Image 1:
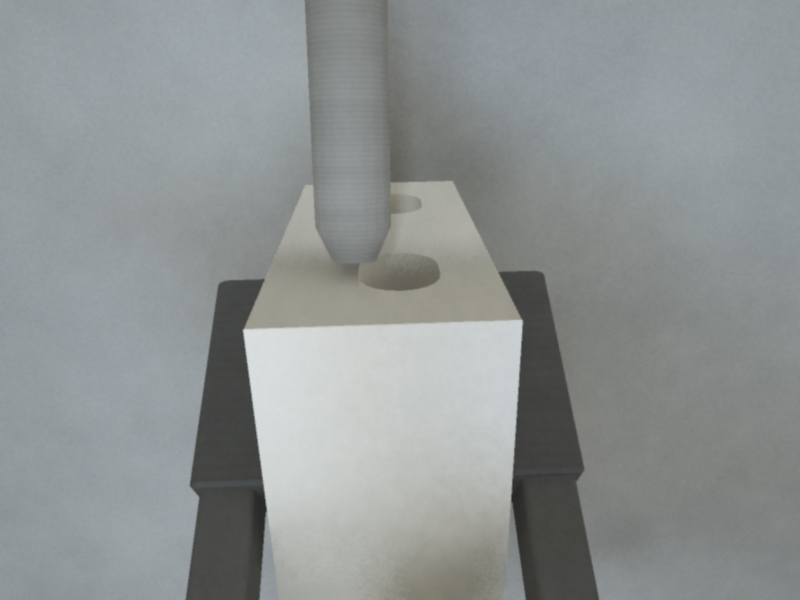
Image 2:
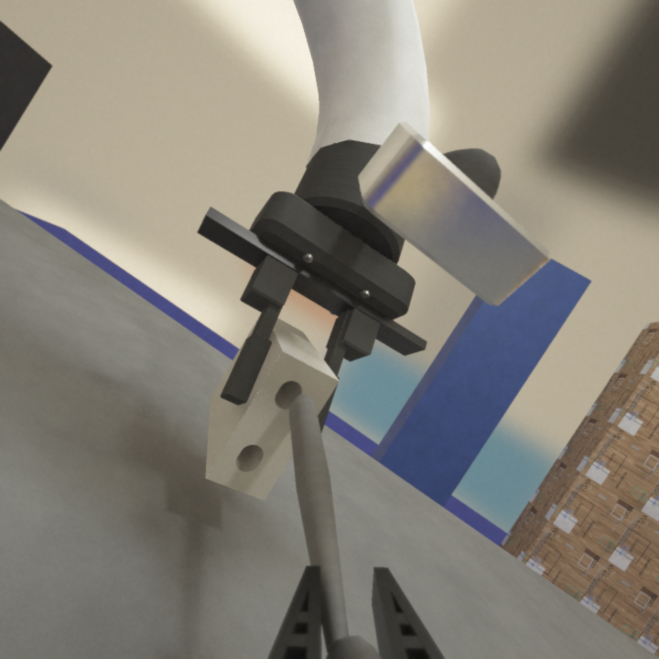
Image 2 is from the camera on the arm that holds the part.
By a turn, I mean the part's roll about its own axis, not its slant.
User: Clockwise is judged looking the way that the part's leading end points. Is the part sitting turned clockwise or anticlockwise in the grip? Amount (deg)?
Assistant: Clockwise, 32°

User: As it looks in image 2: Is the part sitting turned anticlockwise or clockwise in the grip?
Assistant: Clockwise

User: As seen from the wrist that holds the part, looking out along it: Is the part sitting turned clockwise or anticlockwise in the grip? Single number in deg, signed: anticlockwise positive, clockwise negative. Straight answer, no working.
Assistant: -32

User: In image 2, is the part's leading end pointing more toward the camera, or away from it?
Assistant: Away

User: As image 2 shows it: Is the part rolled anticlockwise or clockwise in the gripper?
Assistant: Clockwise
